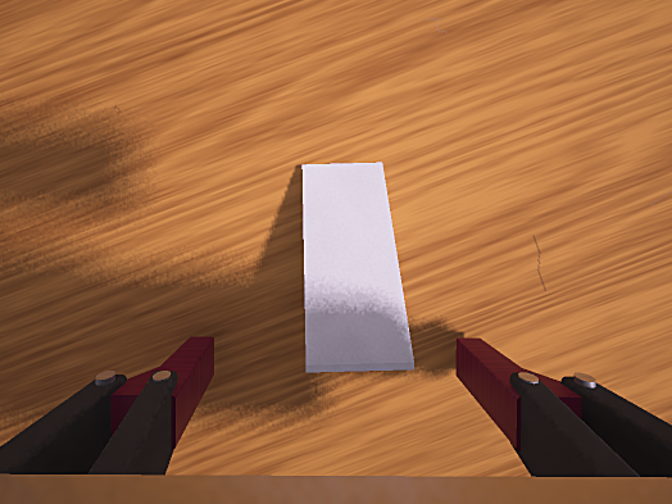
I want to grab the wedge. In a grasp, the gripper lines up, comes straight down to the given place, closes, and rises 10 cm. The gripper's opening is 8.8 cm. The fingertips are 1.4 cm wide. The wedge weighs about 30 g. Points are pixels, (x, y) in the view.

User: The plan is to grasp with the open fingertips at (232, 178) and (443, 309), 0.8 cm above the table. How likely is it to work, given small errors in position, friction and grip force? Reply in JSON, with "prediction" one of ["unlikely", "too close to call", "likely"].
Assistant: {"prediction": "too close to call"}
